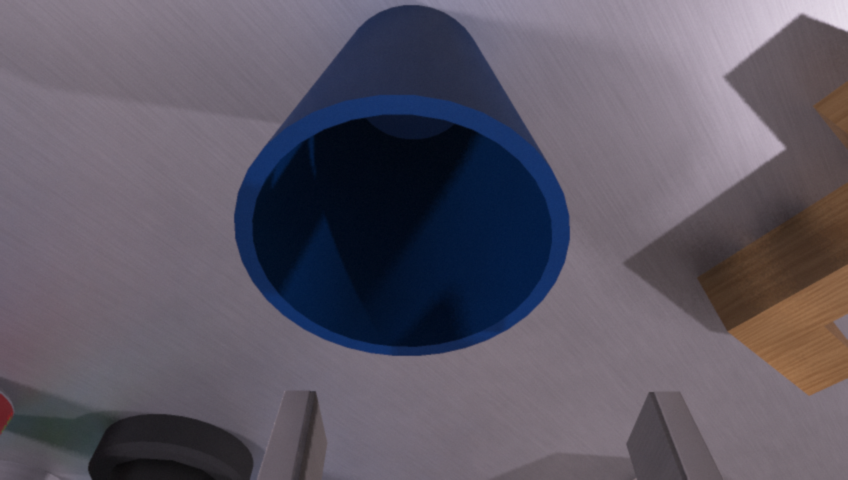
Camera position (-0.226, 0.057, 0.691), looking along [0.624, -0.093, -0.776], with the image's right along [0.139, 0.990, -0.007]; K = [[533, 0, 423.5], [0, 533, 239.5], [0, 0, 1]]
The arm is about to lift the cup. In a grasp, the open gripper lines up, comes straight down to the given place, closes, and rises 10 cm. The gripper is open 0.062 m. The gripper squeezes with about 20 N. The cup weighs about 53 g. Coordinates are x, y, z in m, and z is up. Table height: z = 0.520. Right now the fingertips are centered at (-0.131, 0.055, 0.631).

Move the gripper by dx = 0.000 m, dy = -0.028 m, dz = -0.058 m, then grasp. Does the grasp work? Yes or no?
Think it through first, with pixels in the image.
Open fingertips: (258, 247) and (474, 247)
Their height above the table: 0.054 m
Way in: a finger hits the cup at (485, 339).
Answer: No

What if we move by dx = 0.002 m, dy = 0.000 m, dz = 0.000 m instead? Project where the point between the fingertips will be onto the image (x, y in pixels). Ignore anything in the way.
(479, 424)

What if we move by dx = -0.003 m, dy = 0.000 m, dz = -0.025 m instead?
(470, 314)

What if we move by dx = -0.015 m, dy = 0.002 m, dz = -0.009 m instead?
(479, 333)

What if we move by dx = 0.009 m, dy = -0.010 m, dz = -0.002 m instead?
(434, 437)
